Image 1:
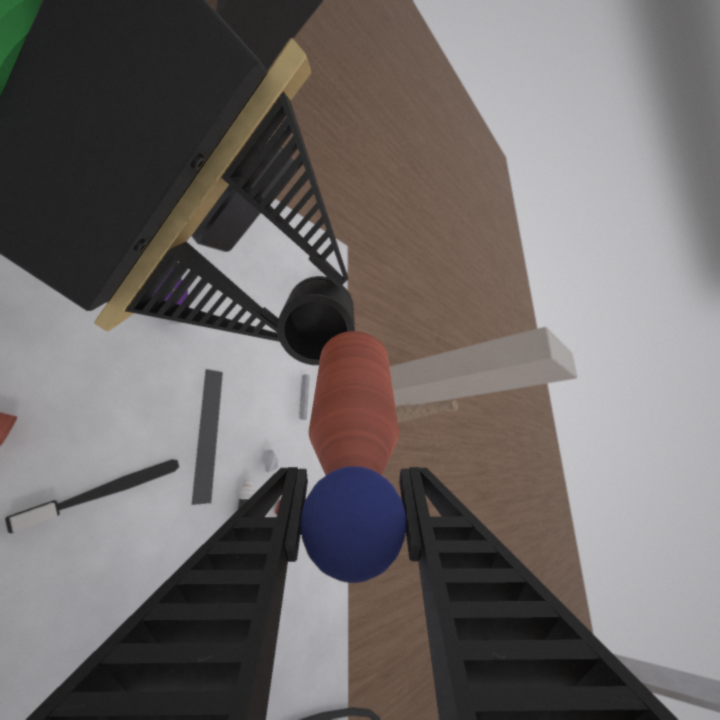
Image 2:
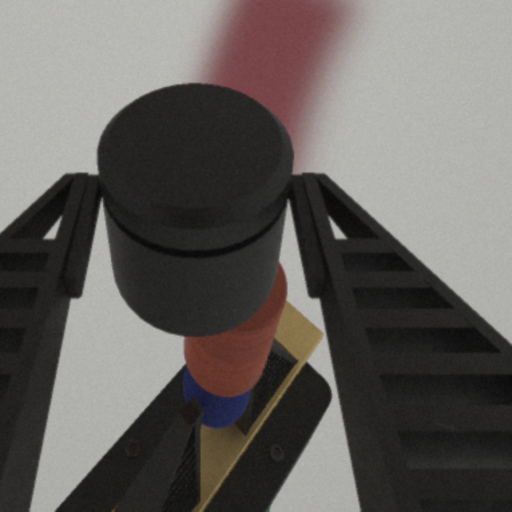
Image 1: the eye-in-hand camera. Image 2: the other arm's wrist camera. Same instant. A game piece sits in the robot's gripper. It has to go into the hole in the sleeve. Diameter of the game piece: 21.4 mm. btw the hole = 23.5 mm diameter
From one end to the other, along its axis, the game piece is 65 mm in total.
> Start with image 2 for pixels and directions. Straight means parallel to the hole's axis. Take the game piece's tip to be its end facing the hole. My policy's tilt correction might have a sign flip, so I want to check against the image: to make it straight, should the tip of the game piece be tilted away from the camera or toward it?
The tip should be tilted away from the camera.

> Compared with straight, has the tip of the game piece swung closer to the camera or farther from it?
closer

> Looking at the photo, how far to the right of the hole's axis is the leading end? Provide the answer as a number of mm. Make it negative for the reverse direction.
9.1

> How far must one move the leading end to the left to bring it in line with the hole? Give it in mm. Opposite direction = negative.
9.1

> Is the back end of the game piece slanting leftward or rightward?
It slants leftward.

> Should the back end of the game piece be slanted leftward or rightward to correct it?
It should be slanted rightward.

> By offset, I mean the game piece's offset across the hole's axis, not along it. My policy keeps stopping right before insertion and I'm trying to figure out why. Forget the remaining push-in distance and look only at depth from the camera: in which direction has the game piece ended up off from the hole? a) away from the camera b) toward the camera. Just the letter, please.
a

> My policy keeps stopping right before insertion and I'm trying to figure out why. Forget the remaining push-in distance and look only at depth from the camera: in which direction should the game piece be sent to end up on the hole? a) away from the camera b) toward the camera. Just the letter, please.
b

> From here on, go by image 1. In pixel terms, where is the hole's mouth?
(316, 332)

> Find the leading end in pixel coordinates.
(354, 360)

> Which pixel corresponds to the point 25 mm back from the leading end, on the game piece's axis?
(353, 412)

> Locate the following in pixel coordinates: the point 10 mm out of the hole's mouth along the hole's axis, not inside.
(313, 343)

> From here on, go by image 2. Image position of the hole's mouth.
(195, 250)

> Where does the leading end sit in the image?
(239, 278)

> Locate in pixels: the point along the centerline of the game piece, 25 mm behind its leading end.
(227, 332)

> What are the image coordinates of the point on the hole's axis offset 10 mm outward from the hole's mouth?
(194, 283)

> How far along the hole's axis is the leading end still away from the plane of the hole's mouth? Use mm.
24.1 mm

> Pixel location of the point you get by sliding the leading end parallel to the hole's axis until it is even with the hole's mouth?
(246, 205)

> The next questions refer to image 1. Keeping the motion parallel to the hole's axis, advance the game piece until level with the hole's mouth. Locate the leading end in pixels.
(353, 330)
